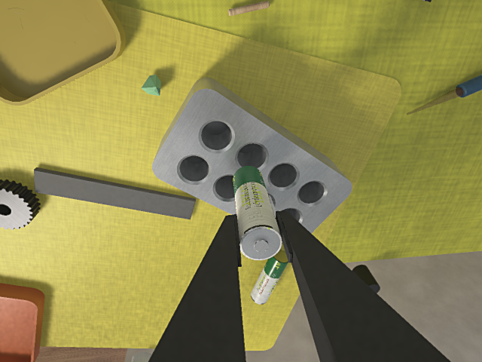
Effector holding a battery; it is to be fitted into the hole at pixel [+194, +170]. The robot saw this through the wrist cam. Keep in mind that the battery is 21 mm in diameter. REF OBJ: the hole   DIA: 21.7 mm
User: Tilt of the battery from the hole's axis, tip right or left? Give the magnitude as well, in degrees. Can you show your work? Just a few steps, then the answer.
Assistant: Tip at x=247, y=178
50 mm back along its center line: x=256, y=220
If it were straight, that would be at x=259, y=223
The difference has a component of 3.2 px left
At about 1.79 px/mm, that's 3.2 / 1.79 = 1.8 mm
Its tail end leans asin(1.8 / 50) = 2° that way, so its tip points right
Answer: 2 degrees right

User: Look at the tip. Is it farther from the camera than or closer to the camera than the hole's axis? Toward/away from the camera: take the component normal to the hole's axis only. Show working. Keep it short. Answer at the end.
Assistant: Tip at x=247, y=178, hole at x=194, y=170
Gap along the axis ≈ 13.7 mm
Pushed straight in, it lands at x=245, y=169
Its miss has a component of 4.2 px farther from the camera
Scale that way ≈ 1.18 px/mm
Offset = 4.2 / 1.18 = 3.6 mm
Answer: Farther

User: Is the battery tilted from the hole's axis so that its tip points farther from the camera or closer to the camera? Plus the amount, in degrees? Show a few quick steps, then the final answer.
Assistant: Tip at x=247, y=178
50 mm back along its center line: x=256, y=220
If it were straight, that would be at x=259, y=223
The difference has a component of 3.7 px closer to the camera
At about 1.41 px/mm, that's 3.7 / 1.41 = 2.6 mm
Its tail end leans asin(2.6 / 50) = 3° that way, so its tip points farther from the camera
Answer: 3 degrees farther

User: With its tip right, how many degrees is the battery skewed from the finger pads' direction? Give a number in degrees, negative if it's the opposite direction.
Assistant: 0
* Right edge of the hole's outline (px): x=209, y=168
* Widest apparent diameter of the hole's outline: 30 px
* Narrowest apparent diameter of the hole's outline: 26 px
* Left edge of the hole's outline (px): x=179, y=171
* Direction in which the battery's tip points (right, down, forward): [-0.07, -0.46, 0.88]
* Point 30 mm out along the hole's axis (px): x=192, y=192
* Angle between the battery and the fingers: 0 degrees
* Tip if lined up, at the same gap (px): x=193, y=179
